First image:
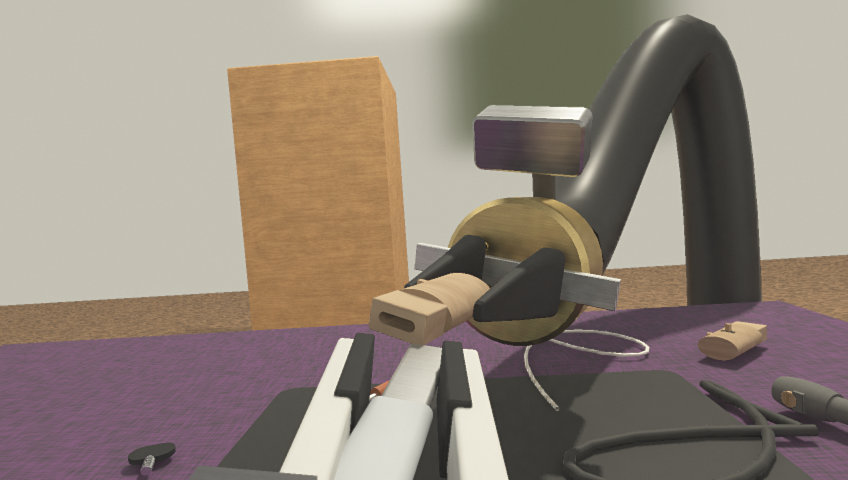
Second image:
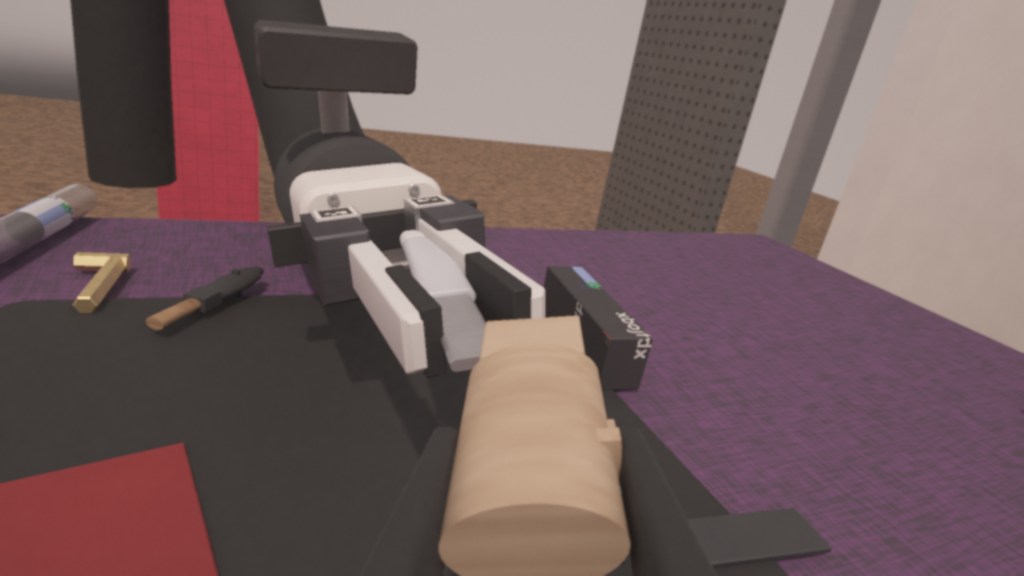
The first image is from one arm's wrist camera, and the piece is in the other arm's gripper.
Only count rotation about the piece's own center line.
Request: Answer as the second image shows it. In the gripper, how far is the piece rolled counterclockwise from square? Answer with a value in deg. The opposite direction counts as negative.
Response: 3.7
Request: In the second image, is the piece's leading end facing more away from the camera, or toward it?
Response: Away
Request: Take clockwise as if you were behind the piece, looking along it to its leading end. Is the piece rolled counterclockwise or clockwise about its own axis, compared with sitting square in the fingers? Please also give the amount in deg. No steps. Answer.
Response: Counterclockwise, 3.7°
